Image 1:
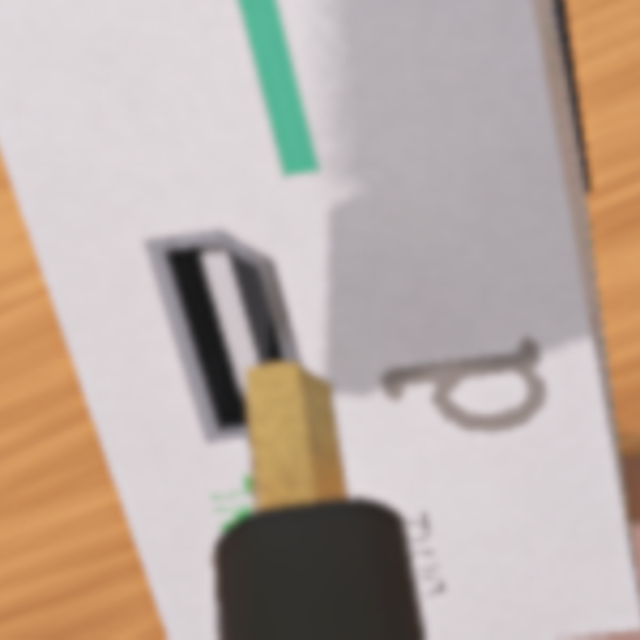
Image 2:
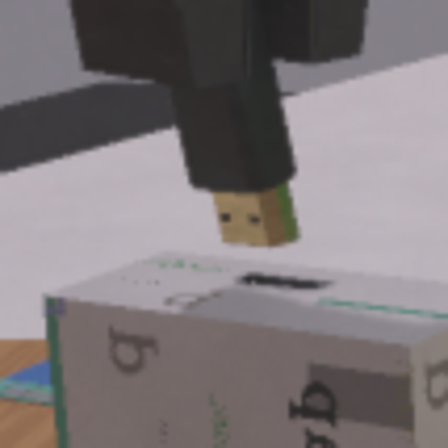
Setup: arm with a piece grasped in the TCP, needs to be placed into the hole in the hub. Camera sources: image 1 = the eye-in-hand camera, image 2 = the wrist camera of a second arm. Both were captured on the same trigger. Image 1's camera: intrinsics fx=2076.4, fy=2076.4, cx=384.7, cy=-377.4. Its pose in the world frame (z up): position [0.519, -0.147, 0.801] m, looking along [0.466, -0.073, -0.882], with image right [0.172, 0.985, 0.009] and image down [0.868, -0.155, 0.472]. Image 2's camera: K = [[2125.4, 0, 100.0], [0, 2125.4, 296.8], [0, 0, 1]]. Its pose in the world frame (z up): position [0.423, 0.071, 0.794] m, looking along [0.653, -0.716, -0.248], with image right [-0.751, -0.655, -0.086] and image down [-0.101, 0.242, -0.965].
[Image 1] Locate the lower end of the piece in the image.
[290, 446]
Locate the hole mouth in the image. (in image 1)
[234, 336]
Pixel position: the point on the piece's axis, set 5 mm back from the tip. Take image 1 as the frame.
[301, 528]
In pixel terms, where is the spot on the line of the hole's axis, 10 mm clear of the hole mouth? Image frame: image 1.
[223, 485]
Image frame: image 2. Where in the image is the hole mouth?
[280, 282]
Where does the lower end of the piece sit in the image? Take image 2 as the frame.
[256, 241]
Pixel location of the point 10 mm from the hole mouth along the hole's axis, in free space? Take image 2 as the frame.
[275, 216]
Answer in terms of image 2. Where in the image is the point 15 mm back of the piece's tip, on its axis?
[235, 142]
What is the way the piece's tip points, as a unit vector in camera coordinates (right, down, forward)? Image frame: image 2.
[0.23, 0.93, 0.29]
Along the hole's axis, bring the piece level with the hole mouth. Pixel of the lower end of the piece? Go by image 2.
[259, 287]
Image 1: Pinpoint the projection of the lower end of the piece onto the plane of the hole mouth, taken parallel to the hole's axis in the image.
[294, 346]
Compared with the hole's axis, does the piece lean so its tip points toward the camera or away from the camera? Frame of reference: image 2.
away
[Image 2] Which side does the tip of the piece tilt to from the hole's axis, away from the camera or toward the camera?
away
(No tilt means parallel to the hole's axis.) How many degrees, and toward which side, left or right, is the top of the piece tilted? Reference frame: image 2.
8 degrees, left
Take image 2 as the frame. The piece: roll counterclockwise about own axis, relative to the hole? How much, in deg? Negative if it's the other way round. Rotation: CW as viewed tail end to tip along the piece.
-10
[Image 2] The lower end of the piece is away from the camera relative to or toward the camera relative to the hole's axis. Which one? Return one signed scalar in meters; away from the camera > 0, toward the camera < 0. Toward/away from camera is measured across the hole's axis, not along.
-0.0017
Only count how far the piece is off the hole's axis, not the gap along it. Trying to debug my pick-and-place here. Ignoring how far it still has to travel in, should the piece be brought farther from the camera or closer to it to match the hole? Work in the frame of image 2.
Farther
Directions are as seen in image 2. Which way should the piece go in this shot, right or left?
It should go right.
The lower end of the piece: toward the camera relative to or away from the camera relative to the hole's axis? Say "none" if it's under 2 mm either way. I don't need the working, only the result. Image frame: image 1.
none
